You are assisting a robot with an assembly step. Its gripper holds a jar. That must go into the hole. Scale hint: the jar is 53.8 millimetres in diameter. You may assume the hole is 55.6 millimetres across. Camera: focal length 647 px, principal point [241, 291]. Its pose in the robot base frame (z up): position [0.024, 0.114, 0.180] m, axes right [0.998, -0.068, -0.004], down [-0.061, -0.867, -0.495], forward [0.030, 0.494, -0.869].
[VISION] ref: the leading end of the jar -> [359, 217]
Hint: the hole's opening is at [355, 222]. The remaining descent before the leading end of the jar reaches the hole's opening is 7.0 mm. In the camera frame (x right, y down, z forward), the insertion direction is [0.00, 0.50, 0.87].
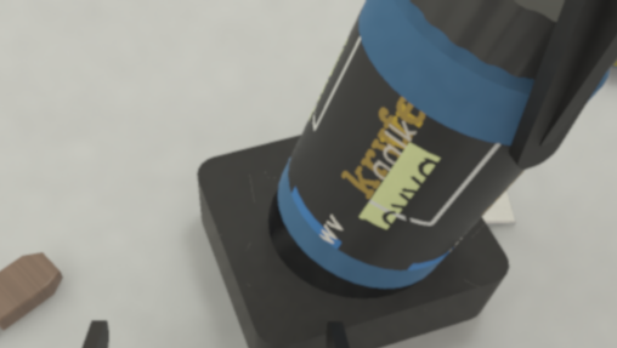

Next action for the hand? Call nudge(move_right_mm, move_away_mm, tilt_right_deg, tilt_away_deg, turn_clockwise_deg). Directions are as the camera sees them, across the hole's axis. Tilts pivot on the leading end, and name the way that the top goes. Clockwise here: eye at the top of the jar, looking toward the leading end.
nudge(-0.8, 2.9, -14, -8, 0)

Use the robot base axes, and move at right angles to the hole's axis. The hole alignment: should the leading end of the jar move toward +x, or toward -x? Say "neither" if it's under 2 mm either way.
neither

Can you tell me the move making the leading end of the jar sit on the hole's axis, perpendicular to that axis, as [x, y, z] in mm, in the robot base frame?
[0.3, 3.0, 0.0]

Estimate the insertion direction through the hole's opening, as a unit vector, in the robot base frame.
[0.00, 0.00, -1.00]

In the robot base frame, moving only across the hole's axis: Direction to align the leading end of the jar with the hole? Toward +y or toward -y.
+y

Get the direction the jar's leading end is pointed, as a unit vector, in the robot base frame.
[-0.28, -0.03, -0.96]

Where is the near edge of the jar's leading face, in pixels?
[346, 278]

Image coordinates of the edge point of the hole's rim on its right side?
[443, 242]

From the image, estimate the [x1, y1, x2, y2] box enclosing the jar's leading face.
[282, 156, 432, 285]

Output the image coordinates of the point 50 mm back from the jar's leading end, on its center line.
[445, 90]

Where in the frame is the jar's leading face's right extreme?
[432, 248]

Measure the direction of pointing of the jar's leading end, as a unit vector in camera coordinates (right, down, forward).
[-0.27, 0.52, 0.81]

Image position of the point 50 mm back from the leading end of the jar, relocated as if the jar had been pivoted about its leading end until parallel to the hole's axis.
[391, 92]

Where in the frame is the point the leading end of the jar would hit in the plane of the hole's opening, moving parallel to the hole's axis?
[356, 230]
